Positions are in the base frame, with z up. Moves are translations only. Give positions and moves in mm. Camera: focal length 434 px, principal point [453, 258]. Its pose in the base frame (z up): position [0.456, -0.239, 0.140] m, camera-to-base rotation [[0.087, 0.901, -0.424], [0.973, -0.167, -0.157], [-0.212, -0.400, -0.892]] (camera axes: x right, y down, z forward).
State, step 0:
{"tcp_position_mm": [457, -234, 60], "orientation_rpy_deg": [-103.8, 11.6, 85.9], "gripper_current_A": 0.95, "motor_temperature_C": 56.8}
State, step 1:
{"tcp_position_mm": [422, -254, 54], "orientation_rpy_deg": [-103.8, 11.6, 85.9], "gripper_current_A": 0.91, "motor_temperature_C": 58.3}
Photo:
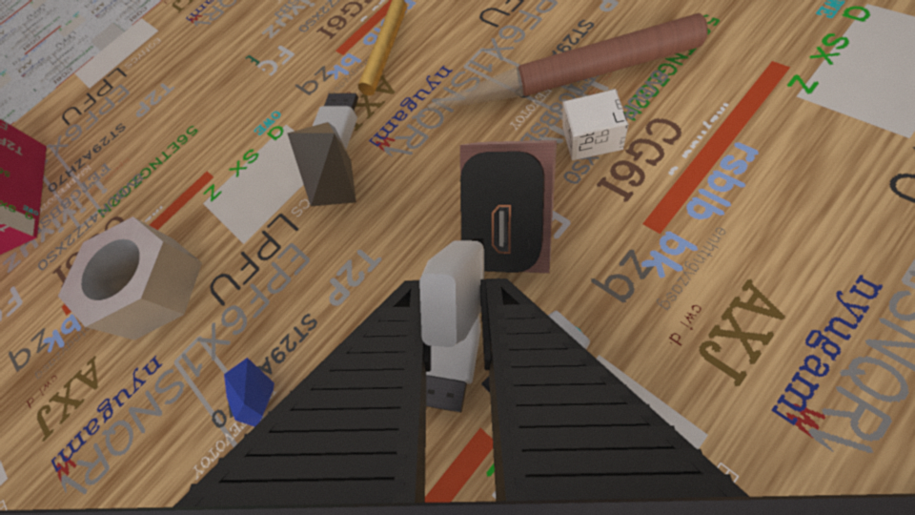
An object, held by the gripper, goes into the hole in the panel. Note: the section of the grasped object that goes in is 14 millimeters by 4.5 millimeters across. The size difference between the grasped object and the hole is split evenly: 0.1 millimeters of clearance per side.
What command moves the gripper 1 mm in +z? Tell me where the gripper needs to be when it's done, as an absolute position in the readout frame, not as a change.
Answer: [422, -254, 55]
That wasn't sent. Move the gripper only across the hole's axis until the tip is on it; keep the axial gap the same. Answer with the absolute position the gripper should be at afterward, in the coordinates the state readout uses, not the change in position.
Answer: [420, -252, 56]
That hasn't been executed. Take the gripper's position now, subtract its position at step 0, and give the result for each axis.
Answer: [-35, -20, -6]
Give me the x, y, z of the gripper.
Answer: [422, -254, 54]
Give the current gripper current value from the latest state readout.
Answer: 0.91 A
